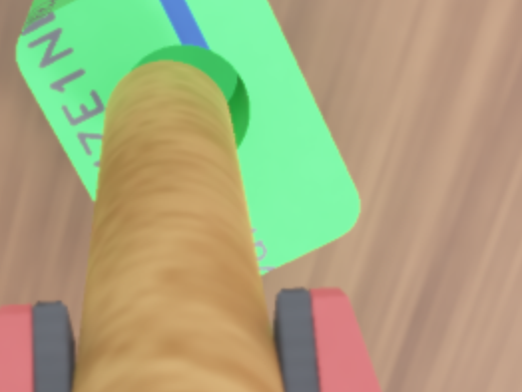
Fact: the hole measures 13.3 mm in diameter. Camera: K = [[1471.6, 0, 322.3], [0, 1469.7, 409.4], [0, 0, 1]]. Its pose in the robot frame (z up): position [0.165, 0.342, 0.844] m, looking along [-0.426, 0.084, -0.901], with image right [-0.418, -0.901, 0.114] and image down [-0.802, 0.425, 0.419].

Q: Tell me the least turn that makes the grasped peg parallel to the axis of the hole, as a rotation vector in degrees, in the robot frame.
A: [1, 0, 0]

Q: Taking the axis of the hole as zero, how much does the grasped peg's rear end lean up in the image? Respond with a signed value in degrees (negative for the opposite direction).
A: -0.6

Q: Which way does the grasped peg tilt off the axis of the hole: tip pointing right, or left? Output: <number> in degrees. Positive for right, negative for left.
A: 0.6

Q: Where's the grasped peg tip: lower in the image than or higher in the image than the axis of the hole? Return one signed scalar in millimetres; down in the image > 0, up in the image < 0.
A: -0.1

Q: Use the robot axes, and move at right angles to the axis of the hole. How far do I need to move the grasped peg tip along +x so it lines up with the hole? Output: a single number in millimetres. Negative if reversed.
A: -0.8

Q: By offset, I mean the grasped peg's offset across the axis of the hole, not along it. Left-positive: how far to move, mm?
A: -1.8 mm

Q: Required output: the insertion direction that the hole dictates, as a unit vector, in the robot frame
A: [0.00, 0.00, -1.00]

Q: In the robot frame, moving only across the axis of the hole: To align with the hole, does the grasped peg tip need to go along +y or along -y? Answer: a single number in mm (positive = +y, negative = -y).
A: -1.6
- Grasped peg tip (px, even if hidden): (167, 119)
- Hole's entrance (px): (184, 111)
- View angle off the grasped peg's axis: 14.3 degrees
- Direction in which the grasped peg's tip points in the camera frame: [-0.10, -0.43, 0.90]
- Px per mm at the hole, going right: 10.0
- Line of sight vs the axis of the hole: 13.4 degrees
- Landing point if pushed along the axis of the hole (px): (166, 110)
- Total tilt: 0.8 degrees
